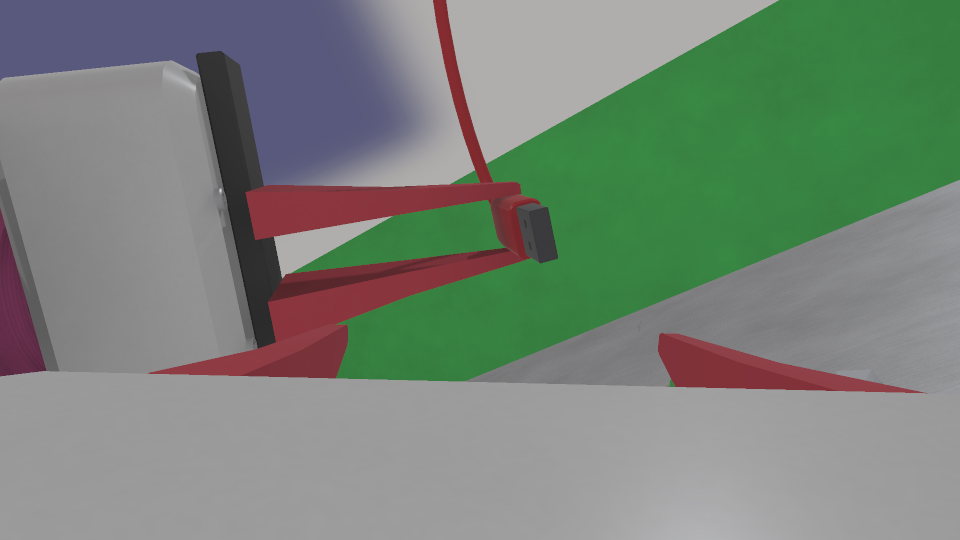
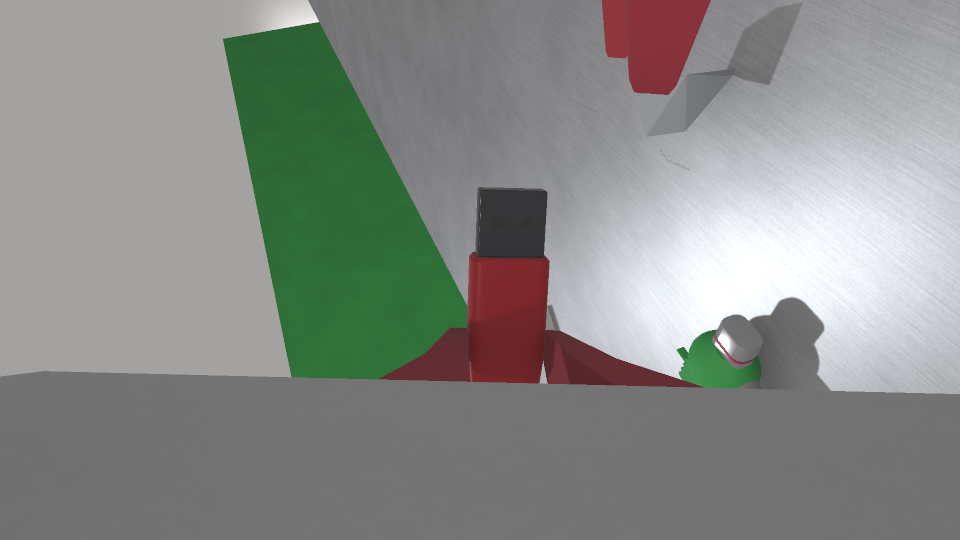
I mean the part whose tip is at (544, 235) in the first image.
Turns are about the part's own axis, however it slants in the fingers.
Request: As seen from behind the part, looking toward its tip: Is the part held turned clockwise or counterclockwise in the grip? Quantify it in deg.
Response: clockwise, 5°

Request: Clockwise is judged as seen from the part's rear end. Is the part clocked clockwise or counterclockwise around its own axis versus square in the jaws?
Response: clockwise

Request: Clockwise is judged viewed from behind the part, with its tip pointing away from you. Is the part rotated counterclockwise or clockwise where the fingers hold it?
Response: clockwise
